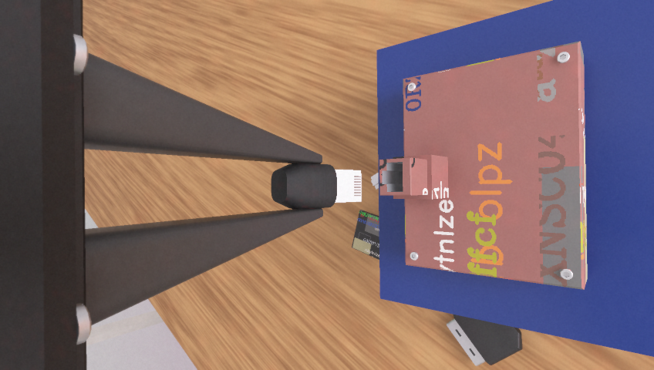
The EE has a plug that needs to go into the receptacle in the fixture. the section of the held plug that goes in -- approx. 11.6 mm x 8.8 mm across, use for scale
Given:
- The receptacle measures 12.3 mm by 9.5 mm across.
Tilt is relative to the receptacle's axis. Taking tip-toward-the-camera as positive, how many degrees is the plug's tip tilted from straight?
12 degrees
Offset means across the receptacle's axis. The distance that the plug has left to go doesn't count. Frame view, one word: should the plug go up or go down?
up
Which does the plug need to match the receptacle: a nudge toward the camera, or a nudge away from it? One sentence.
It needs a nudge toward the camera.
